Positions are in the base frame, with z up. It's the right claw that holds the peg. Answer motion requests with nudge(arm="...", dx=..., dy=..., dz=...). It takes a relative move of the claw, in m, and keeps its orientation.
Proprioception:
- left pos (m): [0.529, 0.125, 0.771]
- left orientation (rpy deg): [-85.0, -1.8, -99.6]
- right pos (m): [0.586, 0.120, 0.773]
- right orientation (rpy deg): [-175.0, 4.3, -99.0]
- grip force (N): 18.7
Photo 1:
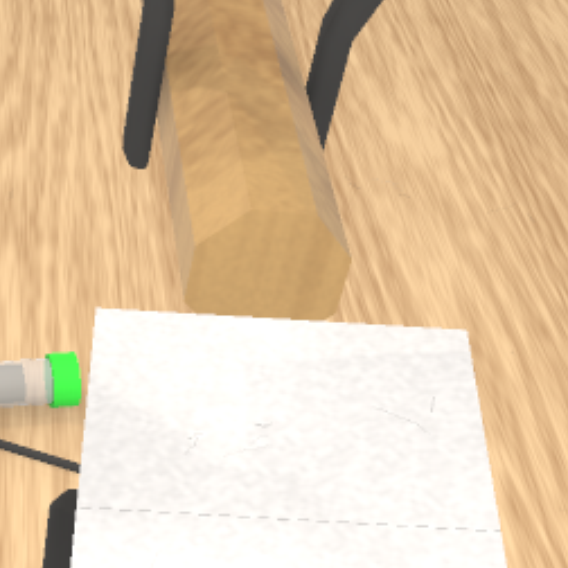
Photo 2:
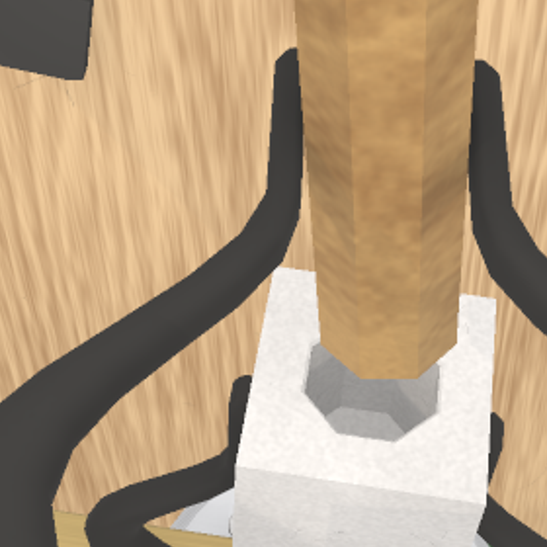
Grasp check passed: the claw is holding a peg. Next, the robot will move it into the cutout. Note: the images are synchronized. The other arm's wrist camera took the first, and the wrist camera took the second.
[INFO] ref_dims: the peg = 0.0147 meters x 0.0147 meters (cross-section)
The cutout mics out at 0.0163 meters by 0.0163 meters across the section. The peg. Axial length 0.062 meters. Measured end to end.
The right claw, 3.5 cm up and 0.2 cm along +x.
nudge(arm="right", dx=0.002, dy=0.000, dz=0.035)
